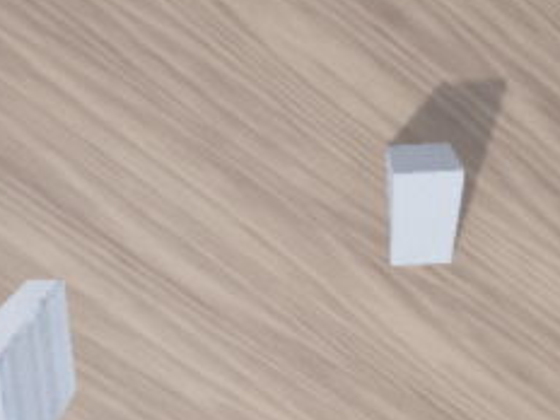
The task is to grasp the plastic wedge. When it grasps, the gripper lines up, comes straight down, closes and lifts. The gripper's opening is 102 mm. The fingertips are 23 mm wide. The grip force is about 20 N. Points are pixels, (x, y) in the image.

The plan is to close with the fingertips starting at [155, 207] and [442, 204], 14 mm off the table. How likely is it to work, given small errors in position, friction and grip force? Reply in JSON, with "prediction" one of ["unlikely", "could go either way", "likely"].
{"prediction": "unlikely"}
